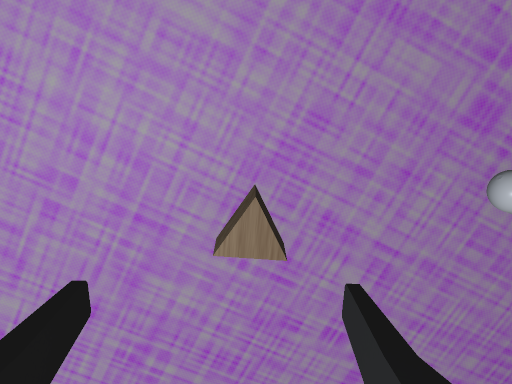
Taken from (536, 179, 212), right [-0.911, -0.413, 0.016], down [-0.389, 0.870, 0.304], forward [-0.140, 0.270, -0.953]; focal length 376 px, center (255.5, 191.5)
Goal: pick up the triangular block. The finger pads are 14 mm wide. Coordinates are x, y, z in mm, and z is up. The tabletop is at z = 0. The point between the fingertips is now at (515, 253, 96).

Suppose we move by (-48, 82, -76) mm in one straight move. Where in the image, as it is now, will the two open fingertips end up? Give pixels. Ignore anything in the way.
(175, 358) and (319, 359)

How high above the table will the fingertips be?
19 mm

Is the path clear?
Yes
